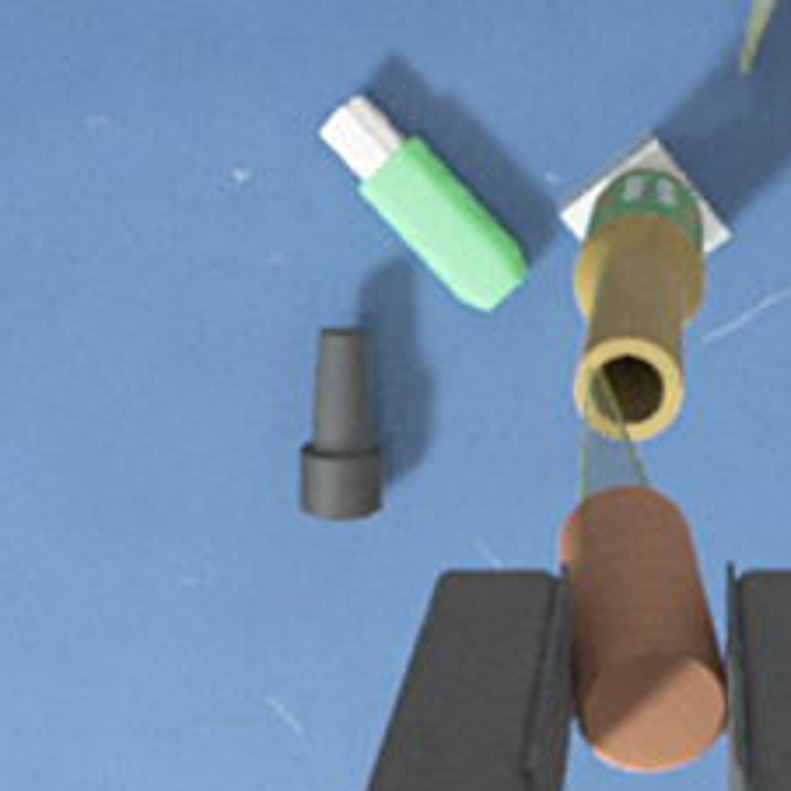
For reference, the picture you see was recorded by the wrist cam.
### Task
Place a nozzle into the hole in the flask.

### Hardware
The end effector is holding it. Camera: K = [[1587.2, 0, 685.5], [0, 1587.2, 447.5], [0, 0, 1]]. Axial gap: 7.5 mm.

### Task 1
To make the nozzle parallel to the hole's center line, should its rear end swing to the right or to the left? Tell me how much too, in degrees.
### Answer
8° left
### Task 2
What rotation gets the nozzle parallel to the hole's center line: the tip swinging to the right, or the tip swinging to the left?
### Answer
right
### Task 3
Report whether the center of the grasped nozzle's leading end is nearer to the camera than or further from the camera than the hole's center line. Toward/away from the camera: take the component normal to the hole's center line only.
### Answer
nearer
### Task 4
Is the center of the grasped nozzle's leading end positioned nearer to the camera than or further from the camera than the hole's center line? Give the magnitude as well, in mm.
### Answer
4.6 mm nearer
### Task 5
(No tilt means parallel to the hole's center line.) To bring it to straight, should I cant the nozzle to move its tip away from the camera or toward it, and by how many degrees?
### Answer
Tip away from the camera, 4°
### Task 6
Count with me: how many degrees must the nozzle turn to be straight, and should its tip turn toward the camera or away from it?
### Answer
4 degrees, away from the camera.
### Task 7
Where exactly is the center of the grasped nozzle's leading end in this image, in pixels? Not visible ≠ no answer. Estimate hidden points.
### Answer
(594, 372)
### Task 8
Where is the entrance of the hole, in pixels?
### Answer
(628, 390)
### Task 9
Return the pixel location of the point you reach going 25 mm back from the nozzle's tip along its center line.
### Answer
(606, 440)
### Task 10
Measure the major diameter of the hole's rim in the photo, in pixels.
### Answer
76
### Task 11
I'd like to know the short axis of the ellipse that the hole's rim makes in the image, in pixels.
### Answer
71
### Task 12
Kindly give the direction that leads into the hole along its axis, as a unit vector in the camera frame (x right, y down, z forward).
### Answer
[0.00, -0.35, 0.94]
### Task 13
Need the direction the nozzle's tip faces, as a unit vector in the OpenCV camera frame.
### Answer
[-0.12, -0.43, 0.90]
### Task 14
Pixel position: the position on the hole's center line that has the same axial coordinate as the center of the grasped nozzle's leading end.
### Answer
(626, 405)
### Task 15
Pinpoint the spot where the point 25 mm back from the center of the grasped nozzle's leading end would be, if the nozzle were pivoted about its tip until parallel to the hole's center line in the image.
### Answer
(584, 427)
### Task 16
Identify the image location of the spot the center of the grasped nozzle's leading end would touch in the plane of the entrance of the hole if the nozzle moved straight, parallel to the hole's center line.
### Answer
(596, 358)
